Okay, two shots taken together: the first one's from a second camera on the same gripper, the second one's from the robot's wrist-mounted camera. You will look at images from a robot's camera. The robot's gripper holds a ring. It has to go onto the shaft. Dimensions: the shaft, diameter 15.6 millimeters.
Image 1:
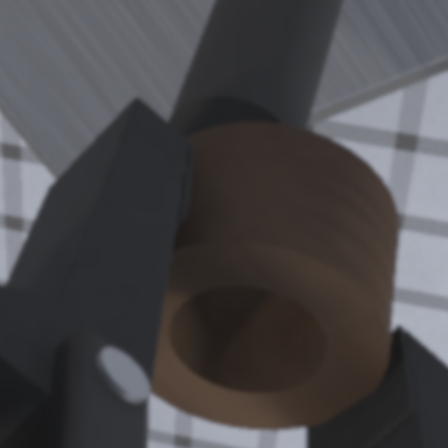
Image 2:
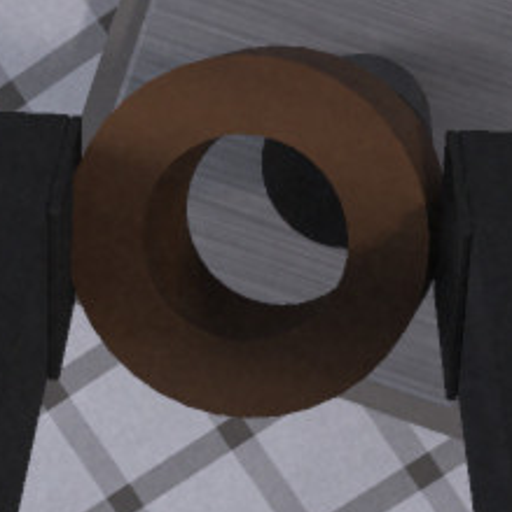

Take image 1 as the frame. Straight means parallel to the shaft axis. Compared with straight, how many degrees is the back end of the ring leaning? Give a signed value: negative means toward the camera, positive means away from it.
+2°
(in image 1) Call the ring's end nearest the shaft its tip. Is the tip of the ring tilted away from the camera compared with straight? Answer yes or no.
no
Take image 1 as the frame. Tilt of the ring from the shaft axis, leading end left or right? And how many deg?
5 degrees left
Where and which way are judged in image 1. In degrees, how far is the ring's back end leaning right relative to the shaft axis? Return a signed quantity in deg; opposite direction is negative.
+5
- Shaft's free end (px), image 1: [229, 151]
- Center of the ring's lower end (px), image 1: [267, 219]
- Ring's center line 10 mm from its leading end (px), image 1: [256, 285]
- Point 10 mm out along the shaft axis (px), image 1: [210, 207]
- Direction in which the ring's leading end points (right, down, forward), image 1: [0.17, -0.71, 0.69]
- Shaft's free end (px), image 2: [347, 163]
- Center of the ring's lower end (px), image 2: [279, 211]
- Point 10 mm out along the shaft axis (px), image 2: [344, 174]
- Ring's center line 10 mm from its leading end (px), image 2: [260, 225]
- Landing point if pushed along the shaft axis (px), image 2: [286, 198]
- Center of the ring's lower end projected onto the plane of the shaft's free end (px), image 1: [283, 164]
